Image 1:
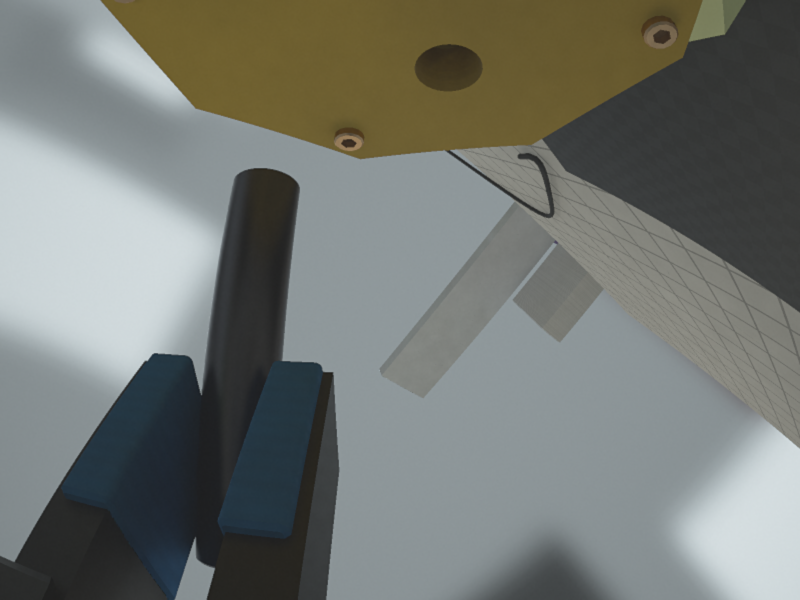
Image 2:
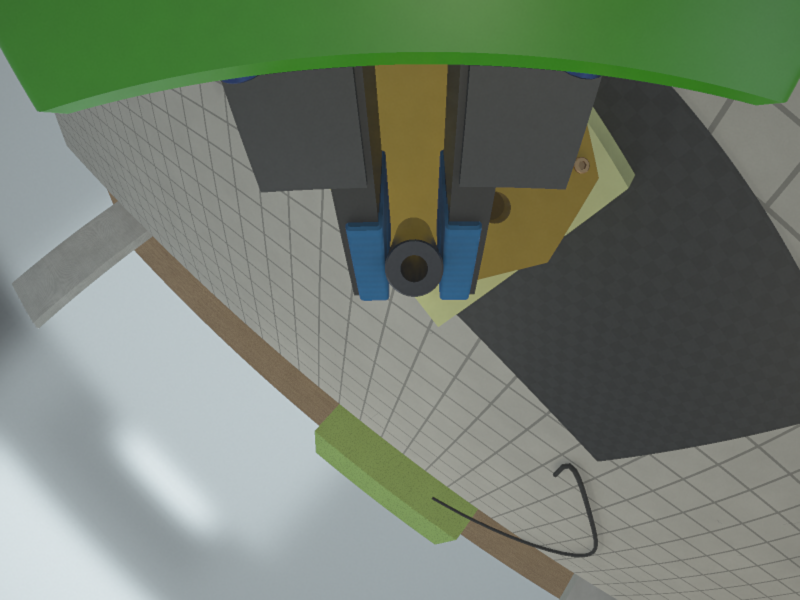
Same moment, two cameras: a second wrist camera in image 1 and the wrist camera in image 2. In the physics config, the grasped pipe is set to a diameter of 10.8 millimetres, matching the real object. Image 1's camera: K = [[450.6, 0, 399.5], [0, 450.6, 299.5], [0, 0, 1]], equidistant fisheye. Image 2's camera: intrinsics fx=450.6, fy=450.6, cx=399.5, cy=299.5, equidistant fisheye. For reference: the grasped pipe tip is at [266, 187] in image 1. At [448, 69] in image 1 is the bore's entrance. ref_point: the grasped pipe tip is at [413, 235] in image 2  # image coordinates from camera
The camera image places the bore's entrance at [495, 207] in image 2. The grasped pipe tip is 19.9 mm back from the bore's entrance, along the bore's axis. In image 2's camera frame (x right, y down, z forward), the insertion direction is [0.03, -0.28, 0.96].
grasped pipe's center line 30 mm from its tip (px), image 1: [241, 379]
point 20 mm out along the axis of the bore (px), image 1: [454, 166]
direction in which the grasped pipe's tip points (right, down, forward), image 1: [0.01, -0.95, 0.31]
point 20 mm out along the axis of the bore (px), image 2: [506, 212]
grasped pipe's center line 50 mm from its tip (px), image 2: [414, 264]
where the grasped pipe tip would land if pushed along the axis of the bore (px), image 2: [413, 227]
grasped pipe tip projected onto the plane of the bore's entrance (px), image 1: [284, 93]
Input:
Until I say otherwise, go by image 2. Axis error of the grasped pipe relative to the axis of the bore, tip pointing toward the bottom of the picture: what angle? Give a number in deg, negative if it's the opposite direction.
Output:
+1
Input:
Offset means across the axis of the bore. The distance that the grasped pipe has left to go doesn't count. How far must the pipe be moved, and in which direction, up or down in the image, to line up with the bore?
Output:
7 mm up
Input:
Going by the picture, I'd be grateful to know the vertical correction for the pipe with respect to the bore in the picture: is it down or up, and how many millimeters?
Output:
Up, 7 mm
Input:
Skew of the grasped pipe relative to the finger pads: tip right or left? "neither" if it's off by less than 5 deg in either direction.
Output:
neither
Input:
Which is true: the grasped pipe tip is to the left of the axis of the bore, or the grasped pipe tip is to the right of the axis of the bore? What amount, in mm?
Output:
left, 28 mm
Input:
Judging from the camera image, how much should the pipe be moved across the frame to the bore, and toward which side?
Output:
28 mm toward the right
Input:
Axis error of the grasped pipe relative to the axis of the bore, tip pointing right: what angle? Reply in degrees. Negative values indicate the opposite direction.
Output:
0
